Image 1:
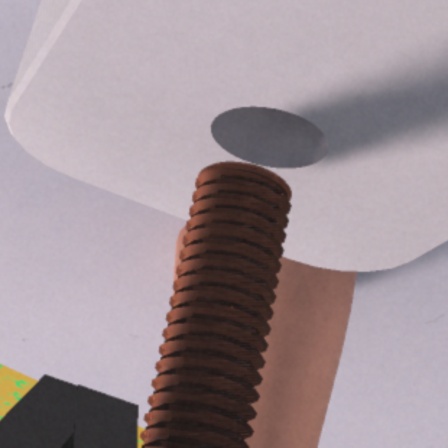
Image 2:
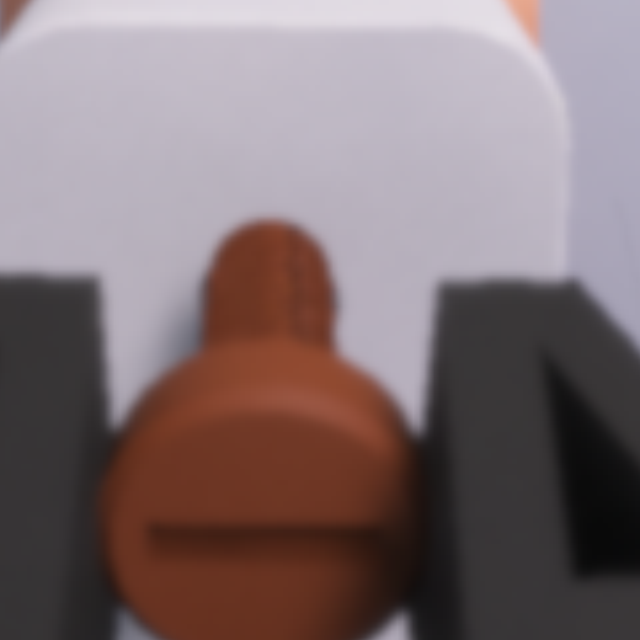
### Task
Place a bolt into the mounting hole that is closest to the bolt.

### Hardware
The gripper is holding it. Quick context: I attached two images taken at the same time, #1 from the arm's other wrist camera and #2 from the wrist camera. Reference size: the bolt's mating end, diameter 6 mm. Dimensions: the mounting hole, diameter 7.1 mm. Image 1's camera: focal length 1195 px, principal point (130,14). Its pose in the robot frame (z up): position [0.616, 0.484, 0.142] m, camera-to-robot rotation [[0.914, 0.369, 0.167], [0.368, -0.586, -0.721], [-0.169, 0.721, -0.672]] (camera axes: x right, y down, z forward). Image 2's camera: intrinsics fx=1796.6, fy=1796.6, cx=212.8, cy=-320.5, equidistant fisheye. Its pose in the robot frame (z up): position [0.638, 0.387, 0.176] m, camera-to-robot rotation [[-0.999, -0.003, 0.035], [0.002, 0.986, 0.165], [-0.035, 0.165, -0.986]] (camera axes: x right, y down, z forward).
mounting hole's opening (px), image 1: (269,138)
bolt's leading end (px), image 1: (244,184)
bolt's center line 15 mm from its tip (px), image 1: (197,430)
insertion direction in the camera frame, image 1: [0.22, -0.80, 0.55]
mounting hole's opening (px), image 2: (267,306)
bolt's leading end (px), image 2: (269,273)
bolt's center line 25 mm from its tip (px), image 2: (265,509)
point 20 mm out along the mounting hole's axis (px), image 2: (264,483)
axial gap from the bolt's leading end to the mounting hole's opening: 2 mm
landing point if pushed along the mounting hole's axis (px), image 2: (269,259)
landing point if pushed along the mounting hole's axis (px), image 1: (250,153)
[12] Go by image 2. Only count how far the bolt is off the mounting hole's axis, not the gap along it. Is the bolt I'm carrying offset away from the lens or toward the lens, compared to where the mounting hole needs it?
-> It's offset toward the lens.
